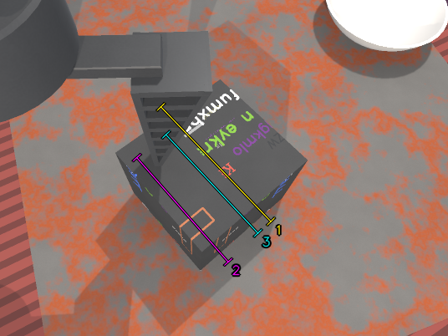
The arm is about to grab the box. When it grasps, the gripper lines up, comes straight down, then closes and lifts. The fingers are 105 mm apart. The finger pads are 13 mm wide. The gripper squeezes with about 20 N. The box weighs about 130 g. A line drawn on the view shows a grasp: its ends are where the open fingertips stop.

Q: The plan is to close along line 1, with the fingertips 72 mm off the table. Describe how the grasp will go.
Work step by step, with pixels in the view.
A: Open fingertips: (160, 106) and (270, 221)
Way in: clear.
Between the pads: nothing. They close 2 mm short of it.
Answer: The fingers miss it, and close on air.
